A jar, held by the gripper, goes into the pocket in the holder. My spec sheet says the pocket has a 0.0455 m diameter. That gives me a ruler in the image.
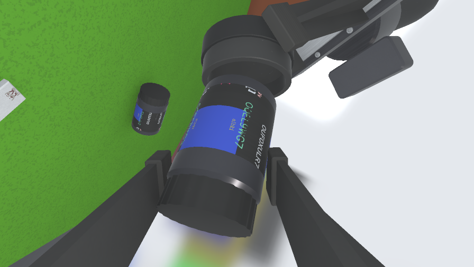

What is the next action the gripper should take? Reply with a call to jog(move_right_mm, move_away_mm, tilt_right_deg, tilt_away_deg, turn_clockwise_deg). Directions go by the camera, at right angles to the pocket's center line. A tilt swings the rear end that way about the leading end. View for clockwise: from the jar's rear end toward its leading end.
jog(3.3, -4.2, 10, 18, 0)
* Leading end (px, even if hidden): (240, 101)
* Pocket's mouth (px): (246, 84)
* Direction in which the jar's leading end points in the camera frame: [0.22, -0.80, 0.56]
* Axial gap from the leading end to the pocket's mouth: 9 mm
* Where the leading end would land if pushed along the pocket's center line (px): (240, 87)
